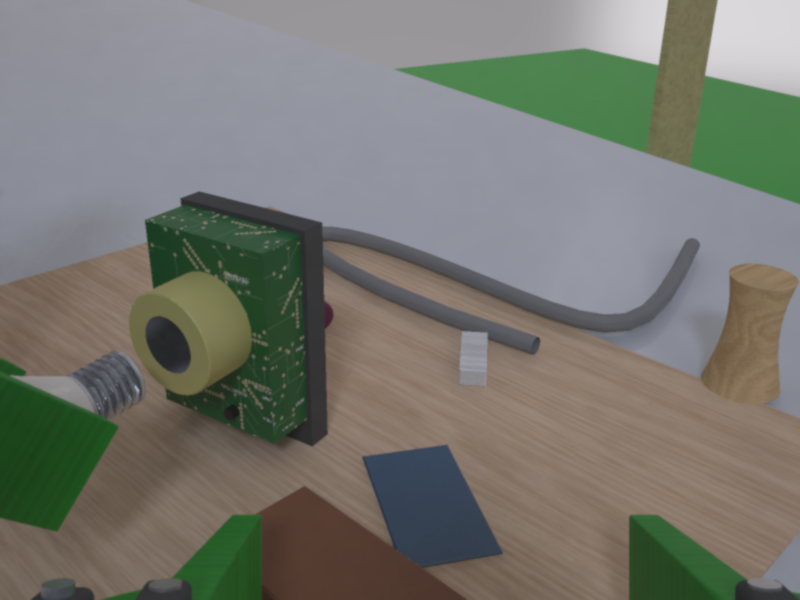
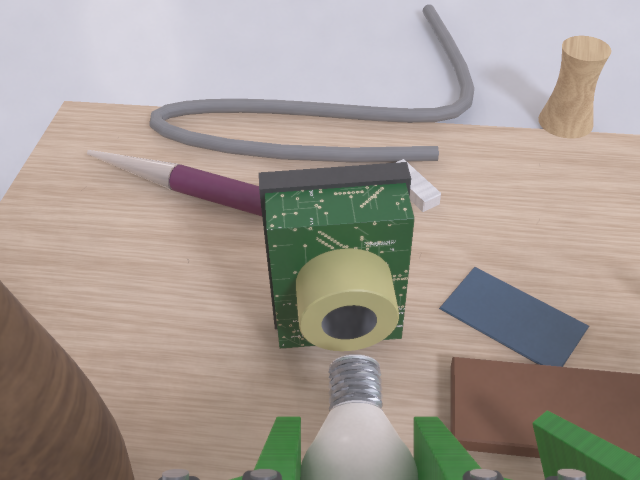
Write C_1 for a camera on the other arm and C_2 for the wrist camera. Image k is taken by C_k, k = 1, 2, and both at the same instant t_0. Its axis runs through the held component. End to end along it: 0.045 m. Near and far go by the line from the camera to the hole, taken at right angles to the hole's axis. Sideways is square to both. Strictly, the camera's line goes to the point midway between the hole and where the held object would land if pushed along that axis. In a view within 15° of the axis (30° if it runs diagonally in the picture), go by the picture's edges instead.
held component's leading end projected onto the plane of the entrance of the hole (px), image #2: [349, 327]
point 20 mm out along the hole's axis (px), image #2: [358, 385]
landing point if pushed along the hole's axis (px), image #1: [168, 353]
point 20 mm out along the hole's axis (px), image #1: [102, 380]
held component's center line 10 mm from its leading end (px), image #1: [92, 395]

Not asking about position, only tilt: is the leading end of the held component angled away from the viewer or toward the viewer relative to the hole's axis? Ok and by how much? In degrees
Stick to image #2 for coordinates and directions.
3 degrees toward

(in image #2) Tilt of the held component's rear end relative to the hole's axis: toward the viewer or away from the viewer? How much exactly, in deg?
3 degrees away
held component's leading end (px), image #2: [354, 366]

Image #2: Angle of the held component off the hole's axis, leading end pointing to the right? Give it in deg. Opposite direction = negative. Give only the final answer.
5
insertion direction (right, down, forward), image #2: [-0.08, -0.72, 0.69]
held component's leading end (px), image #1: [128, 375]
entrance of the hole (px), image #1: [167, 345]

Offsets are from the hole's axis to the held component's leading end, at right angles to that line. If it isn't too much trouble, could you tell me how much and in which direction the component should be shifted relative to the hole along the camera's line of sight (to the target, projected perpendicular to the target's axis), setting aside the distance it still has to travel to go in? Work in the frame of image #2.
2.3 mm toward the camera
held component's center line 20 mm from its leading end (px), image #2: [357, 438]
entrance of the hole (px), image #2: [349, 322]
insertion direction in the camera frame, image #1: [0.53, -0.36, 0.76]
